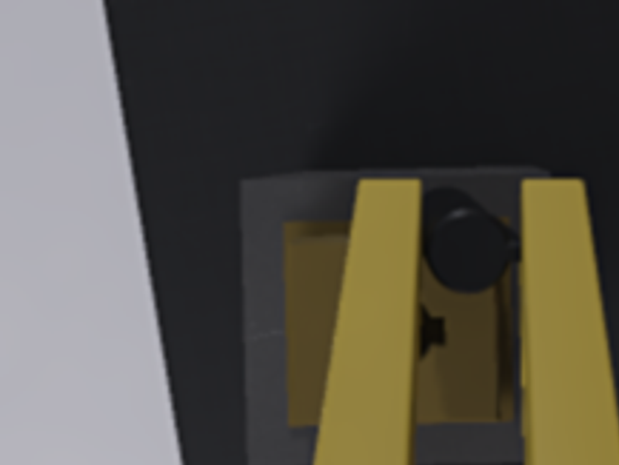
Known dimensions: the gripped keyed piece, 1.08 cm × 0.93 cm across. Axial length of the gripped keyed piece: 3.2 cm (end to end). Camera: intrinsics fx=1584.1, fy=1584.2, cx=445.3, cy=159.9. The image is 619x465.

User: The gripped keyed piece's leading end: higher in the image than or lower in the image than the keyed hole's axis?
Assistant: Higher
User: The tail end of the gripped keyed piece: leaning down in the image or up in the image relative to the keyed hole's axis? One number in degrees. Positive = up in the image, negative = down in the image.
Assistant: -3
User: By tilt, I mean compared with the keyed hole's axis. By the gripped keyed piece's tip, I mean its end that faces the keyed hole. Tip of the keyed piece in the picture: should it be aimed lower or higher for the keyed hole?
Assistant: lower
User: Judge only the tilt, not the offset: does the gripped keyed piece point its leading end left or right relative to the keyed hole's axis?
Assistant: Left
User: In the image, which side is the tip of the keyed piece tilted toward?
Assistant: Left
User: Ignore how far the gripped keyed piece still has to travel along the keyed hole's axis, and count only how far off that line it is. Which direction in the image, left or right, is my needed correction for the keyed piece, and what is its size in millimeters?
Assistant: Left, 6.6 mm
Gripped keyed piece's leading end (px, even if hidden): (445, 222)
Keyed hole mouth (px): (393, 331)
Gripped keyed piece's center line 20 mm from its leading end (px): (459, 240)
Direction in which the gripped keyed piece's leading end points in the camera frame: [-0.08, -0.06, 0.99]
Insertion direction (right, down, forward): [0.02, -0.01, 1.00]
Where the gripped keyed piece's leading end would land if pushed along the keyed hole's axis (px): (445, 222)
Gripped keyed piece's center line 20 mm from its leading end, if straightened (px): (442, 230)
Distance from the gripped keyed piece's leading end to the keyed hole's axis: 15.6 mm
